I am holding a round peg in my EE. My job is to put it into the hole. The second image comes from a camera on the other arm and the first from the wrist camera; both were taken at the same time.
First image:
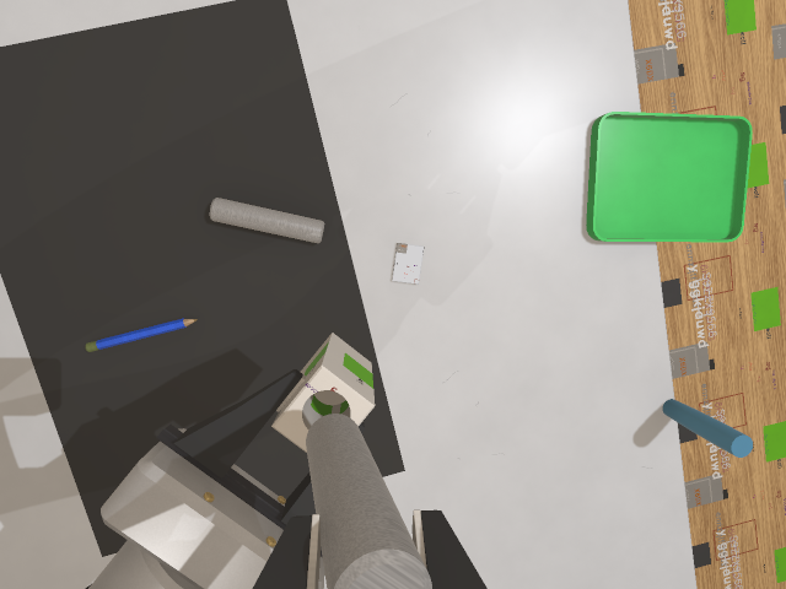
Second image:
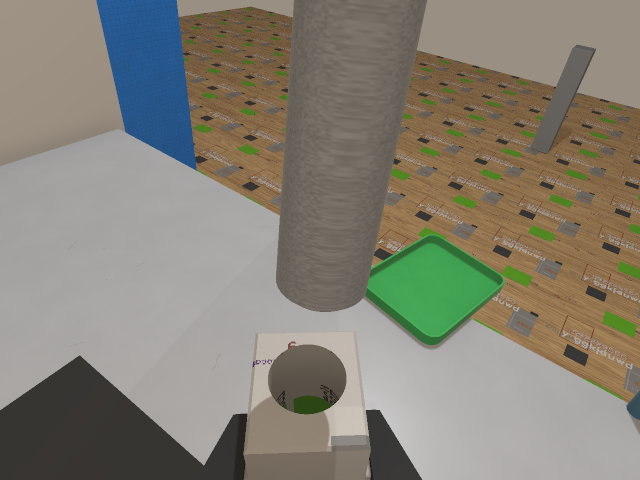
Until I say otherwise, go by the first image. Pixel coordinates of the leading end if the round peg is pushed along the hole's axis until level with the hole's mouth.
(337, 412)

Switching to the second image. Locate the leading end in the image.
(320, 287)

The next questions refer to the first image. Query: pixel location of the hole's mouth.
(326, 413)

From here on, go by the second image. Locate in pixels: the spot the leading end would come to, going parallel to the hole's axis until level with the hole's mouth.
(319, 365)

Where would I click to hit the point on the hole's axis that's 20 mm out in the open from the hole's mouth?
(306, 329)

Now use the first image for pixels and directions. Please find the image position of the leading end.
(333, 439)

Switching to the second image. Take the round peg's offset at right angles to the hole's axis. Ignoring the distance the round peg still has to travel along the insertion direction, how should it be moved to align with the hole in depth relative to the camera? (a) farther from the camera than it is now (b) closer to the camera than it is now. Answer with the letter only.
b

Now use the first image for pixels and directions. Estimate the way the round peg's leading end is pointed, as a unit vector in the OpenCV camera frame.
[-0.22, -0.06, 0.97]

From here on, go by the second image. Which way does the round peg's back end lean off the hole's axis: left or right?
right

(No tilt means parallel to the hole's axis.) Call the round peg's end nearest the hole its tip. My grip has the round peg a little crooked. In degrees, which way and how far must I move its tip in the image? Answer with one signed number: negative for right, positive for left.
-5°

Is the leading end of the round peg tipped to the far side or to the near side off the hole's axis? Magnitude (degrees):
7 deg to the near side

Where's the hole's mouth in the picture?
(307, 376)

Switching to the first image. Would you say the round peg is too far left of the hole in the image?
No

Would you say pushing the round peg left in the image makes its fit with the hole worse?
No
